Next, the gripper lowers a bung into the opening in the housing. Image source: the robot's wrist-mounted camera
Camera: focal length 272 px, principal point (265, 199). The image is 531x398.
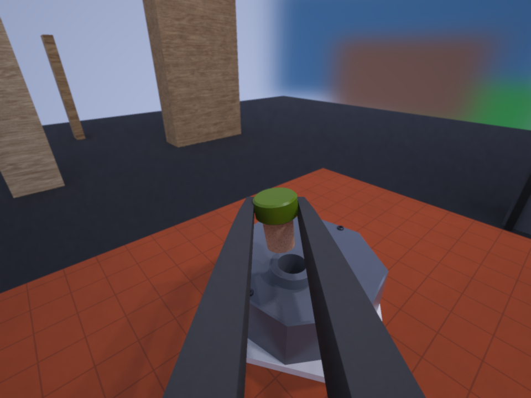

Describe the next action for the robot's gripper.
Tilt the bung's upper end 7.9 deg to the right, pivoting on its tip. Shift the bung 6.7 mm to the right. Then guide it straight in.

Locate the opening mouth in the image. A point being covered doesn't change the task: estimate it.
(291, 263)

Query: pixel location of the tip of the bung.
(280, 244)

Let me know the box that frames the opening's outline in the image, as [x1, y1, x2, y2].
[277, 254, 306, 273]

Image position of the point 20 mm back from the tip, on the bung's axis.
(276, 213)

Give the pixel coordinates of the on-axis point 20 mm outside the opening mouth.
(293, 235)

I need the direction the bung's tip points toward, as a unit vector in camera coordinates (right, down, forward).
[0.13, 0.89, 0.43]

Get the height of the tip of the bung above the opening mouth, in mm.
13.0

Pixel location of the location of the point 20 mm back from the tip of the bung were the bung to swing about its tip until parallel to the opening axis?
(282, 213)

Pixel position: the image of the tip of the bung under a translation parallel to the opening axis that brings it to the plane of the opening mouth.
(280, 262)
